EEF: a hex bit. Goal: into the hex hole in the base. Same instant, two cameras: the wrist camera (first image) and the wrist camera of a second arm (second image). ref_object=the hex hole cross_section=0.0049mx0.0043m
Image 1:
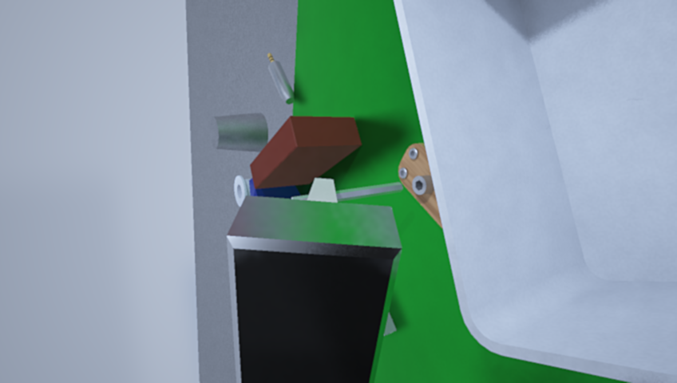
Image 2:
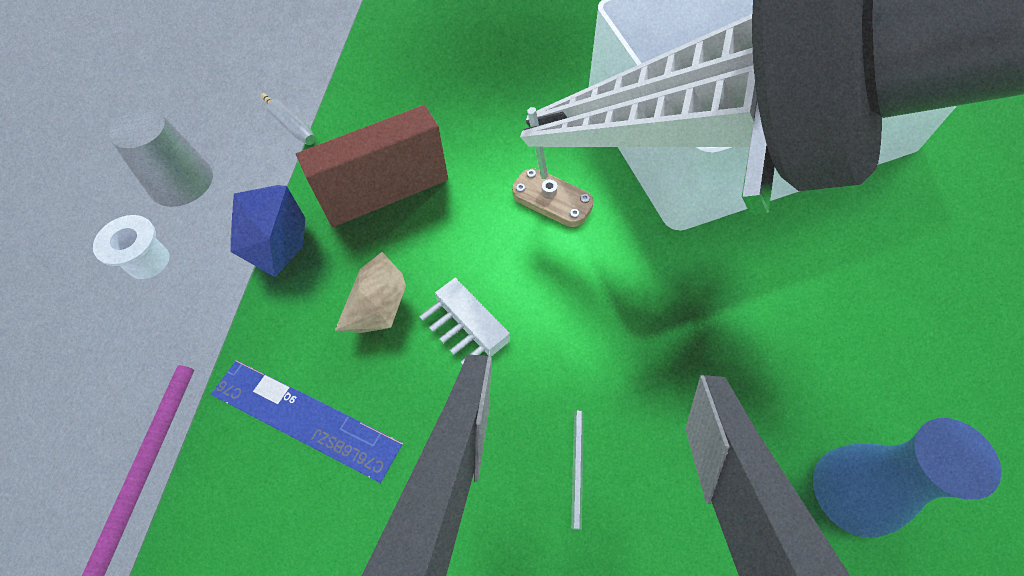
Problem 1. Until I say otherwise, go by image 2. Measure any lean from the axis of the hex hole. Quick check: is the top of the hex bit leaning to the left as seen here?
Yes.
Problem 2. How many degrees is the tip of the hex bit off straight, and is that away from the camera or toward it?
4°, away from the camera
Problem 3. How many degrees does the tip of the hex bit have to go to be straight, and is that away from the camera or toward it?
4°, toward the camera
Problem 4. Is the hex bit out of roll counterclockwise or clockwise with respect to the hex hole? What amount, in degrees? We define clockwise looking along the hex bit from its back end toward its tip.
Unclear from this view: somewhere between 2 degrees counterclockwise and 31 degrees counterclockwise. A closer look or another angle would help.
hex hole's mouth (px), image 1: [419, 185]
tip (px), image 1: [400, 186]
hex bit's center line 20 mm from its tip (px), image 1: [360, 192]
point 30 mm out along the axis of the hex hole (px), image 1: [365, 191]
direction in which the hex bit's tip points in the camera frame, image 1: [0.90, -0.13, 0.41]
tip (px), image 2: [544, 176]
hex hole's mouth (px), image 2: [549, 185]
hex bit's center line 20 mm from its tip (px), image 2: [539, 152]
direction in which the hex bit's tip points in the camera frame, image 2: [0.16, 0.42, 0.89]
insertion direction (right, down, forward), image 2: [0.02, 0.48, 0.88]
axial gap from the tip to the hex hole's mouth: 8 mm
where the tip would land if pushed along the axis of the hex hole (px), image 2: [544, 186]
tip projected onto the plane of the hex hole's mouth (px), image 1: [414, 185]
